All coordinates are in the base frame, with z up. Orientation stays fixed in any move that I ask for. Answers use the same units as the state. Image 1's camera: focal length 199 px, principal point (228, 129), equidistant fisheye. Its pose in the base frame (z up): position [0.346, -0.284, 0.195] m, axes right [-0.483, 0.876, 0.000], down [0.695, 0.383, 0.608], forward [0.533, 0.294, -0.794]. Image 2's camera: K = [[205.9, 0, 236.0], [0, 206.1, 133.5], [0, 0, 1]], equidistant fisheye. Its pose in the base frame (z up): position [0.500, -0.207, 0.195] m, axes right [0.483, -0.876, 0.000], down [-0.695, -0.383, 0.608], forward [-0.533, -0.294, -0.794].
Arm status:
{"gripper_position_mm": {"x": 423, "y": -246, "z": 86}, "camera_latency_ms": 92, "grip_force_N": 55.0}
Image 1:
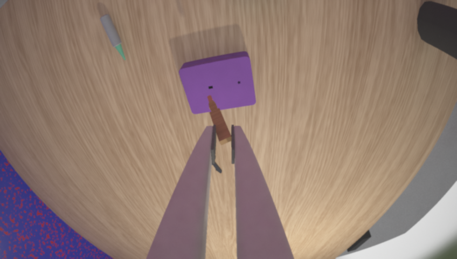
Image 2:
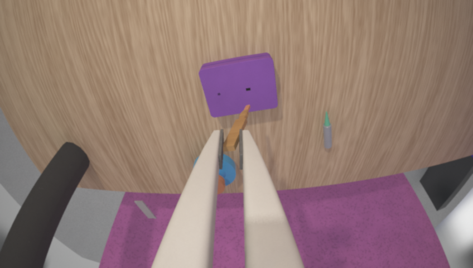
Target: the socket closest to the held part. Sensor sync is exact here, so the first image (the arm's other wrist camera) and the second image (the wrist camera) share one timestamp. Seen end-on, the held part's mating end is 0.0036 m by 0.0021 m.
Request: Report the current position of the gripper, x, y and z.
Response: {"x": 423, "y": -246, "z": 86}

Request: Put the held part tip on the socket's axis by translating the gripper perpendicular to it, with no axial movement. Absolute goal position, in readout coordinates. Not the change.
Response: {"x": 426, "y": -245, "z": 86}

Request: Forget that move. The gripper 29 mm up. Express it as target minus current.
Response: {"x": 0, "y": 0, "z": 29}
